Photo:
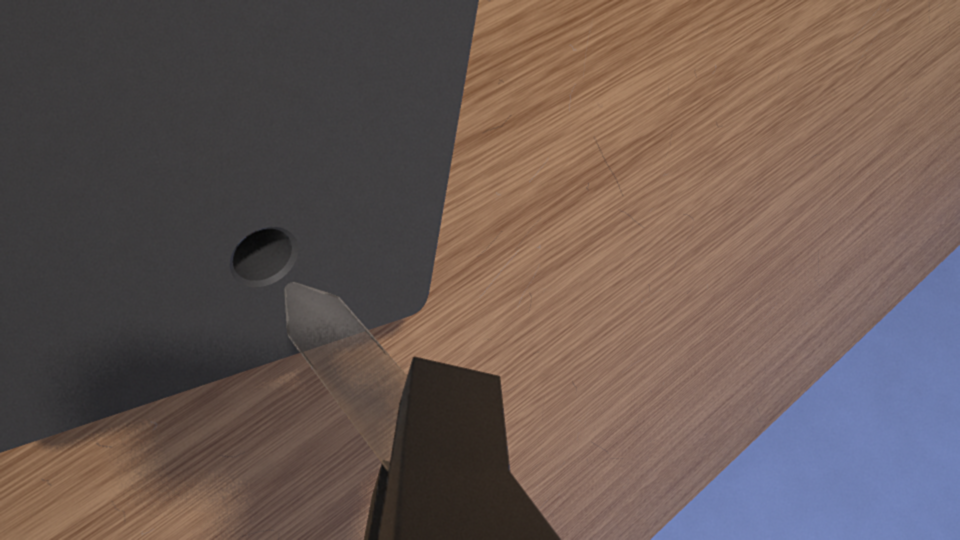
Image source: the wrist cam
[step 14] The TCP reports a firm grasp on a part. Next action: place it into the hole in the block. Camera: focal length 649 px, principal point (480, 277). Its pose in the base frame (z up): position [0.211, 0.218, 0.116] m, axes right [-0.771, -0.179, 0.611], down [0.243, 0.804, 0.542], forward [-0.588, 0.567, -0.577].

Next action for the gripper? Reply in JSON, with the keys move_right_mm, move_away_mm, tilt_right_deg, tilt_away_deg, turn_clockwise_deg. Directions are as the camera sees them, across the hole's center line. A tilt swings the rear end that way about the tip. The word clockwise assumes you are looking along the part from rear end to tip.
{"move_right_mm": -0.2, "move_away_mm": -0.2, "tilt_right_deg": 0, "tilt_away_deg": 0, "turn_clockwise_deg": 0}

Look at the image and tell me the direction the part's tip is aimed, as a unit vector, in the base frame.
[0.00, 0.00, -1.00]

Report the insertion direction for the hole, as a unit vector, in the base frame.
[0.00, 0.00, -1.00]

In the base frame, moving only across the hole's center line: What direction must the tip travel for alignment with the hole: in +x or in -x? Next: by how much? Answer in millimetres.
0 mm

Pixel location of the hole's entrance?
(265, 257)

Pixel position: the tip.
(291, 288)

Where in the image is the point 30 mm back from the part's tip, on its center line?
(386, 407)

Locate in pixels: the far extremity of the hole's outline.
(279, 275)

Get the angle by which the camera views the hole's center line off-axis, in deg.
41°

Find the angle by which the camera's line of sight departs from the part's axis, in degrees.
44°

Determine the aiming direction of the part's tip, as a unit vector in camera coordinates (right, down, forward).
[-0.61, -0.54, 0.58]

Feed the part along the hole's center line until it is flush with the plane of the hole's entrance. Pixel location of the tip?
(266, 257)

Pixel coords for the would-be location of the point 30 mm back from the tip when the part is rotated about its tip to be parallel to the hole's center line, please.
(386, 407)
